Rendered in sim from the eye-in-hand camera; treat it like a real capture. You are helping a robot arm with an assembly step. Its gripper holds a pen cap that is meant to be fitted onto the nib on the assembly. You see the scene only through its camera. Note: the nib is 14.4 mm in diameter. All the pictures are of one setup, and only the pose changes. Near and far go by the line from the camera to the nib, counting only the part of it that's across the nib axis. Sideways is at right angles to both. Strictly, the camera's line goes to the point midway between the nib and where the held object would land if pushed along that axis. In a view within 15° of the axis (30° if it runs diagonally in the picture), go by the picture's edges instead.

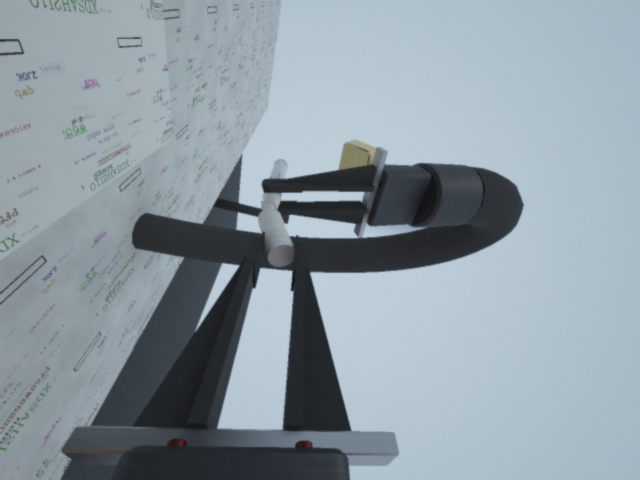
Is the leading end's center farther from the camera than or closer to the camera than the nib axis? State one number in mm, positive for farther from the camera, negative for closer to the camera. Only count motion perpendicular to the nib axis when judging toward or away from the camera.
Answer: -2.7
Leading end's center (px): (269, 218)
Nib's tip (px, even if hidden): (267, 213)

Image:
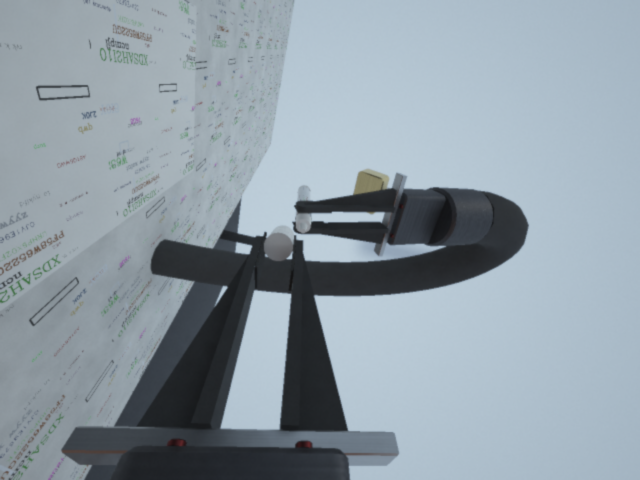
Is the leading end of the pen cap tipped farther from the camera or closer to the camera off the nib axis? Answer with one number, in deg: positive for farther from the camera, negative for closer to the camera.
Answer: +20
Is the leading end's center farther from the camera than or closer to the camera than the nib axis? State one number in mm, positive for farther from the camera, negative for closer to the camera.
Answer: -2.9
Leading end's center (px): (282, 236)
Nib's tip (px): (303, 231)

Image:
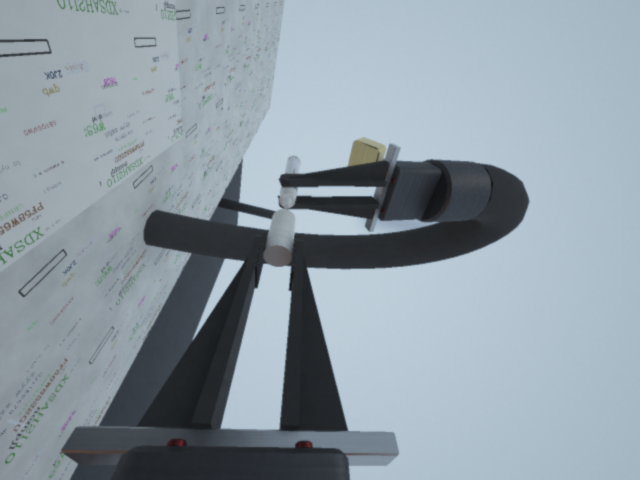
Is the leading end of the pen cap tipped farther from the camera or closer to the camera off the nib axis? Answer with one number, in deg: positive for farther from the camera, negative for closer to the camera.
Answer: 0
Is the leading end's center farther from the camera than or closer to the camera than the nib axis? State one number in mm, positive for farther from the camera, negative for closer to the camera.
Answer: 0.0
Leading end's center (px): (284, 218)
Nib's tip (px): (286, 206)

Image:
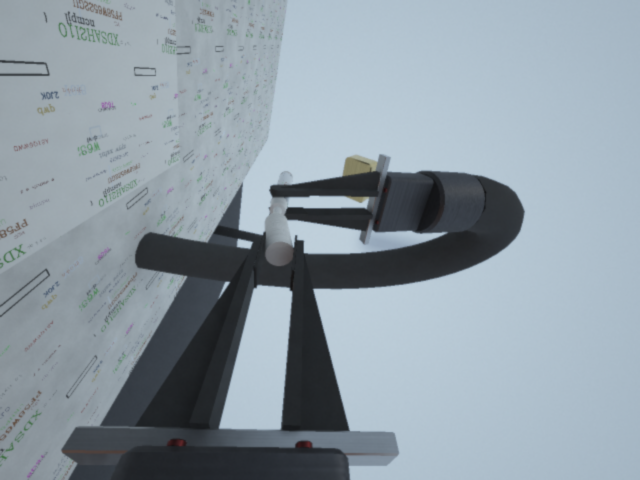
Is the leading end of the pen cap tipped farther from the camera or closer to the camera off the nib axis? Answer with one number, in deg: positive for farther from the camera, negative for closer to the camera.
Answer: +3
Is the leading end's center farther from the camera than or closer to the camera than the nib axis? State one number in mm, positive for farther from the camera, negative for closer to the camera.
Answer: +0.9
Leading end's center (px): (276, 223)
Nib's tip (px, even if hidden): (276, 215)

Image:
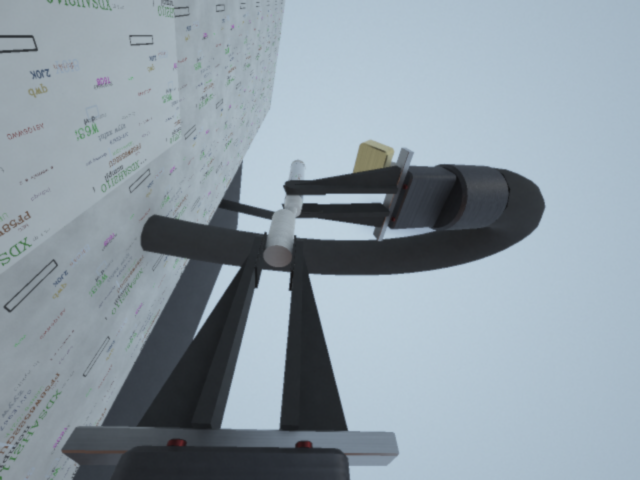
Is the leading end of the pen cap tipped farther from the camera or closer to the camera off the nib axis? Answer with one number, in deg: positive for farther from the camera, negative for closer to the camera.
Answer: 0
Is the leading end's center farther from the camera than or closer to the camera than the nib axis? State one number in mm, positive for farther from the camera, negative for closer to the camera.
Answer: +2.3
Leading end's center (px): (284, 218)
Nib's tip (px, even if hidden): (291, 216)

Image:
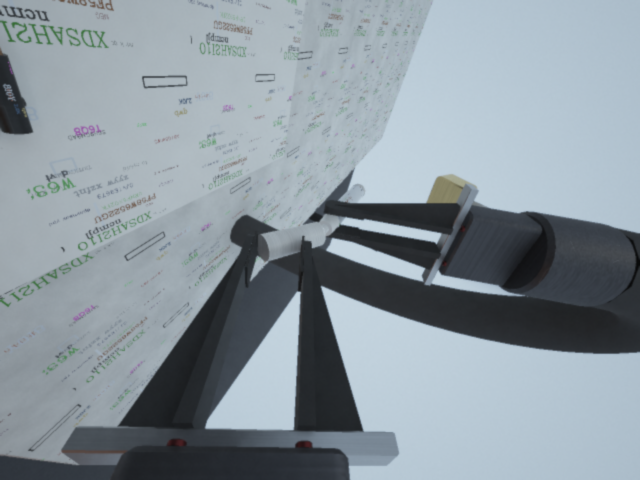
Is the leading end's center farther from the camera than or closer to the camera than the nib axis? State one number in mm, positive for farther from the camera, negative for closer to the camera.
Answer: -5.0
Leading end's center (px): (318, 233)
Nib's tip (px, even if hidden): (319, 234)

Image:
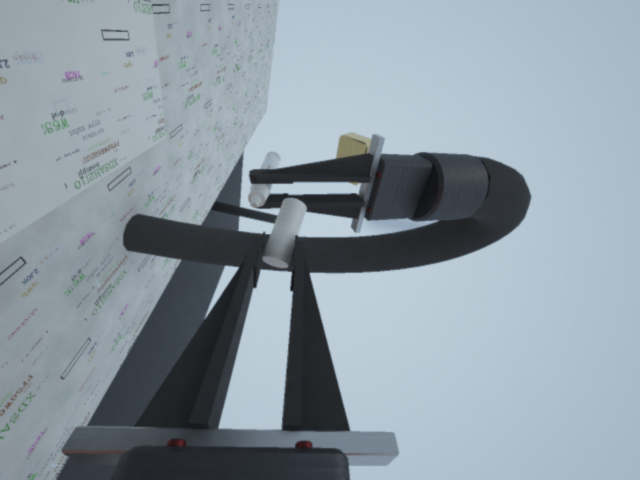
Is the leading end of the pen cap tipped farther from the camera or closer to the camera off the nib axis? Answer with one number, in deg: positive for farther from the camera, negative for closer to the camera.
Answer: -32
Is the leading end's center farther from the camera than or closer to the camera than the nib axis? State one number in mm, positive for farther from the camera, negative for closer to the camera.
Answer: -11.1
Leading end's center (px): (294, 205)
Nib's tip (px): (254, 205)

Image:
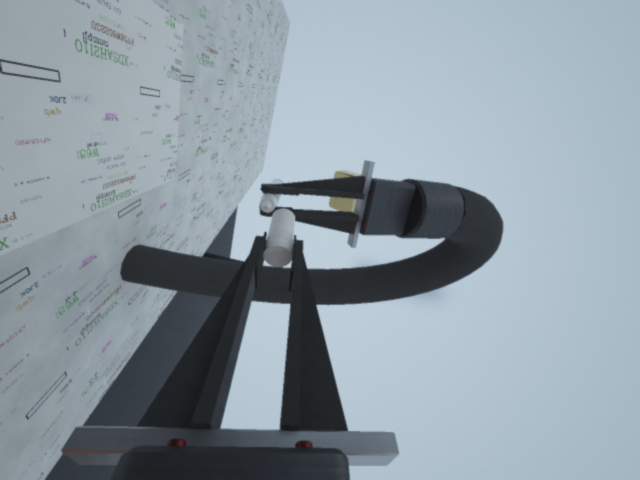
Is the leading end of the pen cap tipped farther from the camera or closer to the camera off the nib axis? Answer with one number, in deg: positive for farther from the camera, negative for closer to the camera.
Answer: -14
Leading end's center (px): (283, 218)
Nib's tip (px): (265, 208)
